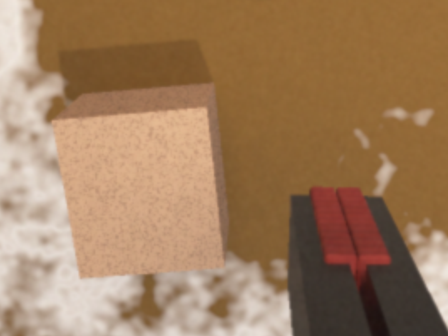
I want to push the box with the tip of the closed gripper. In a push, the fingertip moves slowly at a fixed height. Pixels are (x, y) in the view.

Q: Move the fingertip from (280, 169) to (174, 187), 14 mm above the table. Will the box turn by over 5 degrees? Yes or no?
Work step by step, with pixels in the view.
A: In the view, it goes mostly left.
The center of mass is at (149, 176). Projected to the push's height, it's at (151, 171).
The push's line passes below the center of mass.
Pushing left, below the center of mass, turns it clockwise.
Answer: Yes
